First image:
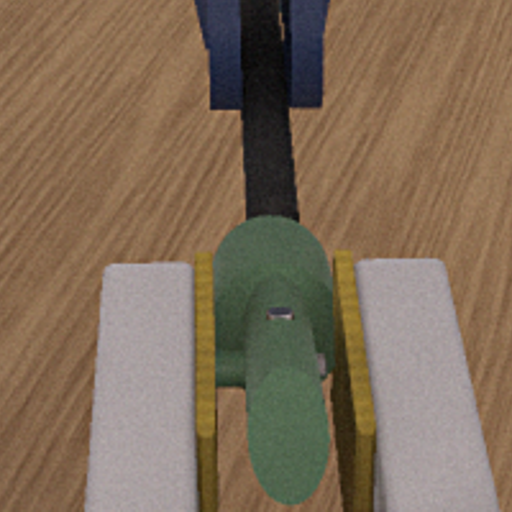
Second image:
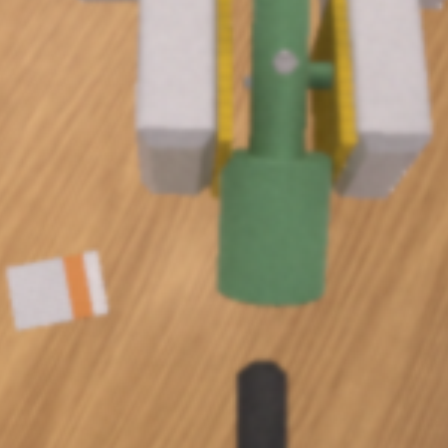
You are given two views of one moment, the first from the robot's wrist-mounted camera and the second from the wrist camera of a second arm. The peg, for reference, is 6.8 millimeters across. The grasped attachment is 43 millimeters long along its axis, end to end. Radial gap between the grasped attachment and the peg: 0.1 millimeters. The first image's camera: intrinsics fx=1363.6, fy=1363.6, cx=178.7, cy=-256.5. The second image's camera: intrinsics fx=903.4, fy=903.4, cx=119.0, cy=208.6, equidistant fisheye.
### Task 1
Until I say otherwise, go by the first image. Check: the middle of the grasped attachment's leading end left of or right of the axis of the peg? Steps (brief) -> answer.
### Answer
Leading end at x=270, y=275, peg at x=273, y=229
Gap along the axis ≈ 9.0 mm
Pushed straight on, it lands at x=266, y=218
Its miss has a component of 5.8 px left
Scale that way ≈ 7.98 px/mm
Offset = 5.8 / 7.98 = 0.7 mm
Answer: left
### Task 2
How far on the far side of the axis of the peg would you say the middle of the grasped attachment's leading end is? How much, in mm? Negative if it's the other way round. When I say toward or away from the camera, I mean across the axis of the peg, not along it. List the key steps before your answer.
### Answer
The first image: leading end at x=270, y=275, peg at x=273, y=229
The second image: leading end at x=270, y=291, peg at x=262, y=362
Let g be the gap along the axis, d the offset away from the first image's camera, and s the offset to the right in the first image
s ≈ -0.7 mm
In the first image it looks 5.1 mm out along the axis: 0.71 g + 0.7 d = 5.1
In the second image it looks 9.2 mm out along the axis: 0.99 g - 0.14 d + 0.02 s = 9.2
Solving: g = 9.0 mm, d = -1.9 mm
Answer: -1.9
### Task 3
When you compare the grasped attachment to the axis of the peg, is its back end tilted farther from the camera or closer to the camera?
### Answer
closer
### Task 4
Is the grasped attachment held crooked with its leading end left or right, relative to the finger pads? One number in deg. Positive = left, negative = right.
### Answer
0
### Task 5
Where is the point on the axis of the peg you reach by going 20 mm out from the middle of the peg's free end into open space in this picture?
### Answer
x=283, y=363
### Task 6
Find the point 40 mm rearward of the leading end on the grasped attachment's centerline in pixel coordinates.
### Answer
x=287, y=422
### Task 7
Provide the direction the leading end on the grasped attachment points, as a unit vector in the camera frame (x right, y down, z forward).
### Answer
[0.03, 0.06, 1.00]
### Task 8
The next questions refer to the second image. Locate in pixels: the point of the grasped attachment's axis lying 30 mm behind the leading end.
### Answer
x=279, y=58
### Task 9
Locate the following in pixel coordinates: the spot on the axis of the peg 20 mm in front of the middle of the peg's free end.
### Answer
x=262, y=214
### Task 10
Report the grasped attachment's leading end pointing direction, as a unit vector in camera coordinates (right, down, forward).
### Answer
[-0.01, 0.98, 0.19]
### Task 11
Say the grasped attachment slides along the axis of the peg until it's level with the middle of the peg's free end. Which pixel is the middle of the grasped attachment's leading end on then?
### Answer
x=270, y=360
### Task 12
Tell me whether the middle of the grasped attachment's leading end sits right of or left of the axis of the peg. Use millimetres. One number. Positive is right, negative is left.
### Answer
+1.0
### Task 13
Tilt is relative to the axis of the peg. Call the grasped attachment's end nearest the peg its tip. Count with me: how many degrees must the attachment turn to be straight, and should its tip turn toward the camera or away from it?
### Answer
29 degrees, toward the camera.
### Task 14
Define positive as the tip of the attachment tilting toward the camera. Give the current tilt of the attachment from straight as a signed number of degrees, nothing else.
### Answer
-29
